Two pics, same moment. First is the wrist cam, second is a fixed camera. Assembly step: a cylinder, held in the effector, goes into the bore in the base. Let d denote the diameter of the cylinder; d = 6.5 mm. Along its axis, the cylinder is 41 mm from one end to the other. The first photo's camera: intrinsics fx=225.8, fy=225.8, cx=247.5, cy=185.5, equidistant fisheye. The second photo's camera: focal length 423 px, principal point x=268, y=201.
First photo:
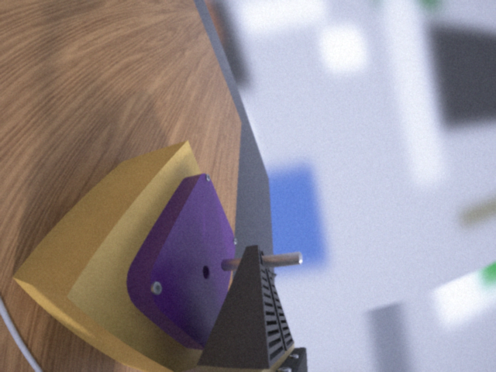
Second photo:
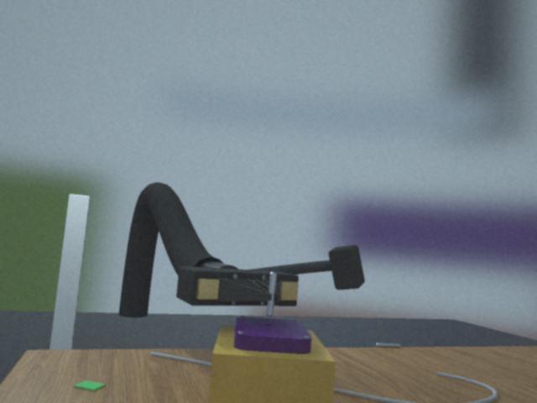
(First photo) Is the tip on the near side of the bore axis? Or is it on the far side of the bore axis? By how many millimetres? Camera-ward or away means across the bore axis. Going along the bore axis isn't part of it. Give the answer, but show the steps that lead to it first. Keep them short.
The first photo: tip at x=222, y=265, bore at x=206, y=272
The second photo: tip at x=269, y=315, bore at x=267, y=324
Let g be the gap along the axis, d the offset away from the first photo's camera, and s the offset downward in the first photo
s ≈ -3.3 mm
In the first photo it looks 8.9 mm out along the axis: 0.9 g + 0.44 d + 0.01 s = 8.9
In the second photo it looks 0.9 mm across the axis (right is positive): -0.73 d - 0.69 s = 0.9
Solving: g = 9.0 mm, d = 1.9 mm
Answer: 1.9 mm to the far side
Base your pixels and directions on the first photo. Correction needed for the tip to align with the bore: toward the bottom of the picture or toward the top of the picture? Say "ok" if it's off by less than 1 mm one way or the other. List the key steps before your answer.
Tip at x=222, y=265, bore at x=206, y=272
Gap along the axis ≈ 9.0 mm
Pushed straight in, it lands at x=207, y=266
Its miss has a component of 6.0 px toward the top of the picture
Scale that way ≈ 1.83 px/mm
Offset = 6.0 / 1.83 = 3.3 mm
Answer: down
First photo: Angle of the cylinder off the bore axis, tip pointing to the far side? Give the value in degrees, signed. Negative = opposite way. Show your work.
If it were straight, the cylinder would be seen about 68° from end-on
It's seen about 65° from end-on
Its tail end leans 68 - 65 = 3° to the near side, so its tip points to the far side
Answer: 3
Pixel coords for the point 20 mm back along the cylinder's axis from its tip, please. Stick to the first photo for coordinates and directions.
x=259, y=262
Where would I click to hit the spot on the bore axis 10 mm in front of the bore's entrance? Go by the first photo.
x=223, y=271
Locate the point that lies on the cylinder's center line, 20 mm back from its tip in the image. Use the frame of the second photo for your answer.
x=271, y=294
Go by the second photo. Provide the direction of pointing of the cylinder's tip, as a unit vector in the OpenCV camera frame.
[-0.10, 0.98, -0.16]
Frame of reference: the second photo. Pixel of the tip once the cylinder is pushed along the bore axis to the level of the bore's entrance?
x=268, y=325
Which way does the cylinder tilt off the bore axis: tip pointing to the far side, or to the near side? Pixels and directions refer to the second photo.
near side
